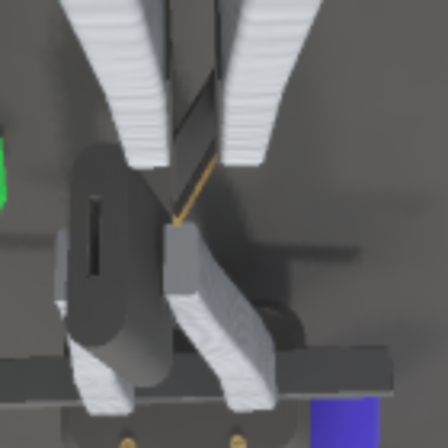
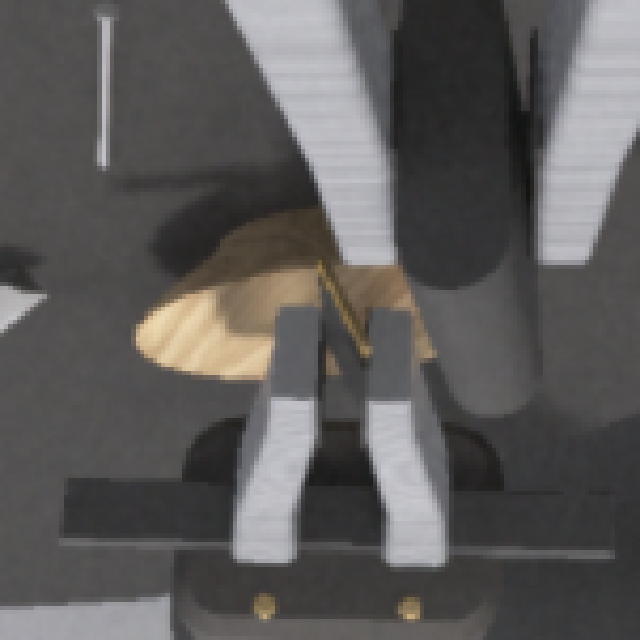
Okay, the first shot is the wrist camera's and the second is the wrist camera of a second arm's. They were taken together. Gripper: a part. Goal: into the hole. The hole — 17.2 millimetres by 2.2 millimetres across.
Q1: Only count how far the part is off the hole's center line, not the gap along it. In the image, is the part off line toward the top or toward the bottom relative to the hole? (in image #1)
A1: Toward the top
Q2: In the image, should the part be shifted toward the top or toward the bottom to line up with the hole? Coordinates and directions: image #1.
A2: Toward the bottom
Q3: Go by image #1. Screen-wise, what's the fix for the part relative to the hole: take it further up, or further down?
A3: Take it further down on the screen.
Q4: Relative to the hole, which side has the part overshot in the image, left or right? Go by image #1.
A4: Right
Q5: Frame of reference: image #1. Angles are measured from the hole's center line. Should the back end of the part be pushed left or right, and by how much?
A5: Left, 13°
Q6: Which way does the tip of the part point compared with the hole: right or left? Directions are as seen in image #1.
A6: Left
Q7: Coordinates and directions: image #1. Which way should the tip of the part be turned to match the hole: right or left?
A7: Right
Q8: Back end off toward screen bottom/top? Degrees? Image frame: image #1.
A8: Toward screen top, 4°
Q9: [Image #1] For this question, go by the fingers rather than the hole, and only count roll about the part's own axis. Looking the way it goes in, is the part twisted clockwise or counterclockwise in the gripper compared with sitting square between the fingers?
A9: It's twisted clockwise in the gripper.
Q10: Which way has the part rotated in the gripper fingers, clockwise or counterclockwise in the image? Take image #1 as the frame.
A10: Clockwise
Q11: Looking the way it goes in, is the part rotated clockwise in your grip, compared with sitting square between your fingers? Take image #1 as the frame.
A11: Yes
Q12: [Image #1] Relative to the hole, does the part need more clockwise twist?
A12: No.
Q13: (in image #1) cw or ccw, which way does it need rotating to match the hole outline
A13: ccw
